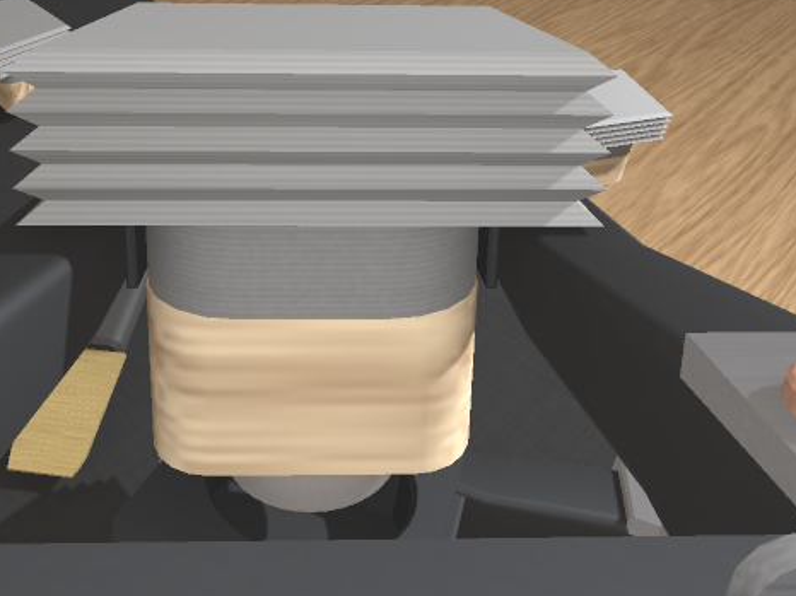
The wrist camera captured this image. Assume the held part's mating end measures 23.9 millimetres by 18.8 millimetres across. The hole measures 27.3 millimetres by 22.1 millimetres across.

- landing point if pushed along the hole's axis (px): (309, 464)
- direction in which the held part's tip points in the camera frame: [-0.01, 0.97, 0.23]
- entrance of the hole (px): (311, 473)
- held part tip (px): (312, 449)

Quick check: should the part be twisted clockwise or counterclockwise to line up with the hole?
clockwise

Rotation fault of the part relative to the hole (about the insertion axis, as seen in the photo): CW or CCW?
CCW

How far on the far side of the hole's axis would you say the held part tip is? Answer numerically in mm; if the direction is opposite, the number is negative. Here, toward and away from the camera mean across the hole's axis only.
1.6

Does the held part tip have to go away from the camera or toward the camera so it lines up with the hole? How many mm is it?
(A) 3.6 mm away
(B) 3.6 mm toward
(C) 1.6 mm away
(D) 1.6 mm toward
D
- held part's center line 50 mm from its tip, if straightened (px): (373, 91)

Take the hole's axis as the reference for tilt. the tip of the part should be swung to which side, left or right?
left

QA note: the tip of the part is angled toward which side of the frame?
Right
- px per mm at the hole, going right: 7.5
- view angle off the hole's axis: 51°
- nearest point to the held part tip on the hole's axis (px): (314, 457)
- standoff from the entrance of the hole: 2.4 mm
